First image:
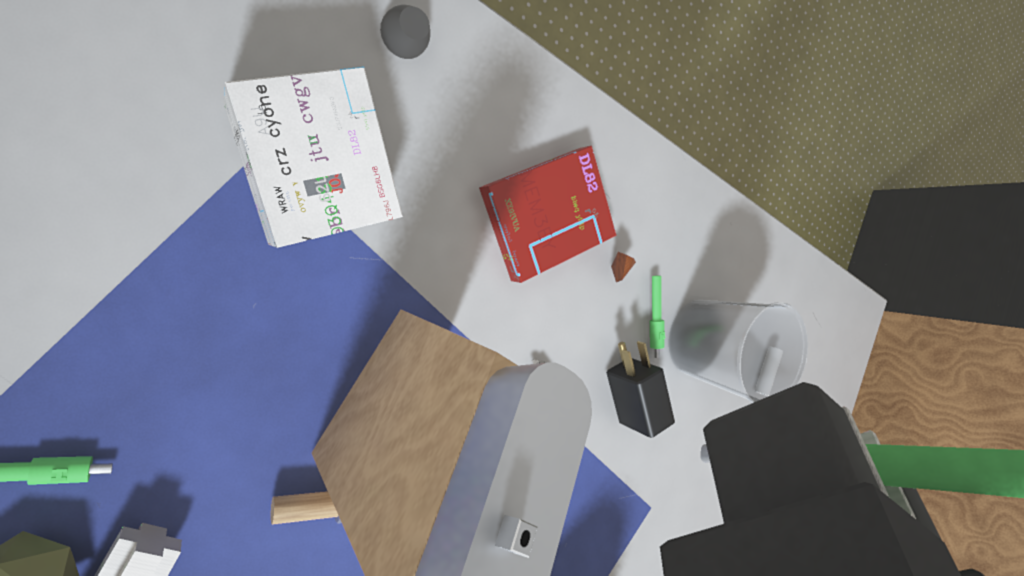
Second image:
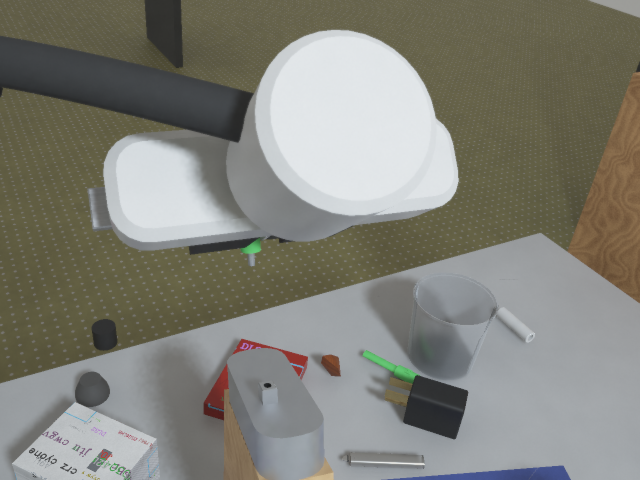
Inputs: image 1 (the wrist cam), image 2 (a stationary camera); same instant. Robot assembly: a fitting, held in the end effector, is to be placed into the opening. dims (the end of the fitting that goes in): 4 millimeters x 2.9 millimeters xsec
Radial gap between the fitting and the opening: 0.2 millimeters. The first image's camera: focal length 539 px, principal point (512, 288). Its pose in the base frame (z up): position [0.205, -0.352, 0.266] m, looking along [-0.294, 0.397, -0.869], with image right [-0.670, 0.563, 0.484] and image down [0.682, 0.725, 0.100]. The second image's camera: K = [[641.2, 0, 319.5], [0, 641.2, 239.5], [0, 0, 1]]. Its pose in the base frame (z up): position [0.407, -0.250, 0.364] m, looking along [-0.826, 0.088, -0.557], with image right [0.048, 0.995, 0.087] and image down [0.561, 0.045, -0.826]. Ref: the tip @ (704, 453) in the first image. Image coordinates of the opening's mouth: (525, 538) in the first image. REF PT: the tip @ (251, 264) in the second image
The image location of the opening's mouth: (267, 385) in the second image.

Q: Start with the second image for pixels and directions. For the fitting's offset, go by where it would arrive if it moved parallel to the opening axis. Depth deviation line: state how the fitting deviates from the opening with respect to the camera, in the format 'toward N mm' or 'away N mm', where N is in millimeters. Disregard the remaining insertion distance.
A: away 26.5 mm

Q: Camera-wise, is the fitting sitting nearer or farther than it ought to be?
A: farther

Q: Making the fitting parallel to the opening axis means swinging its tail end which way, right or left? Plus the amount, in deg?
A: right, 1°

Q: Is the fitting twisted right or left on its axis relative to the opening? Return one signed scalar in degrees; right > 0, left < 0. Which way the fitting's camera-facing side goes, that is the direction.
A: 5

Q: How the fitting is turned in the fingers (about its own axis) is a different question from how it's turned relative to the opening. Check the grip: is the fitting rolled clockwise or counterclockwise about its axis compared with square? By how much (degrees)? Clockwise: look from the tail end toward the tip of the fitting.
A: counterclockwise, 5°

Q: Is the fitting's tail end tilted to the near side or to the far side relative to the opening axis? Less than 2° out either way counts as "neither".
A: neither
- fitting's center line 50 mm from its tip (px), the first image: (1000, 472)
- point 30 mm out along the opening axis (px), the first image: (610, 563)
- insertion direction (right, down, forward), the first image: [-0.62, 0.17, 0.77]
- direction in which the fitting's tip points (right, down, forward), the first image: [-0.60, 0.18, 0.78]
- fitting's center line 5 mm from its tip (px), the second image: (250, 254)
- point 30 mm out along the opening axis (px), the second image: (264, 323)
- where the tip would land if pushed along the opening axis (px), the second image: (256, 358)
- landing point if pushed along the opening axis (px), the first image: (556, 442)

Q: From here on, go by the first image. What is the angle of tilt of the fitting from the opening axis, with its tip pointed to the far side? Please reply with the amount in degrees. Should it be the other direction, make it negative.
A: 1
